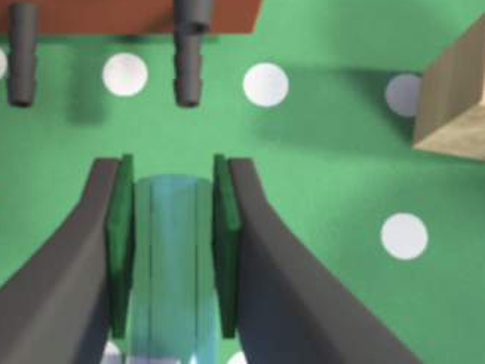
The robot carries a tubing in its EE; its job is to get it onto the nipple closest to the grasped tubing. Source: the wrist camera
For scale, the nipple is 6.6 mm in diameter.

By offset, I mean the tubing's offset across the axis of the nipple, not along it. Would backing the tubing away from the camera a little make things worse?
Yes

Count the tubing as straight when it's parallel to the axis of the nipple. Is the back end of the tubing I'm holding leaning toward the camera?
Yes.

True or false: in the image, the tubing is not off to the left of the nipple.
False

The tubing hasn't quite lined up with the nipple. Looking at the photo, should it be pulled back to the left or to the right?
It should be pulled back to the right.
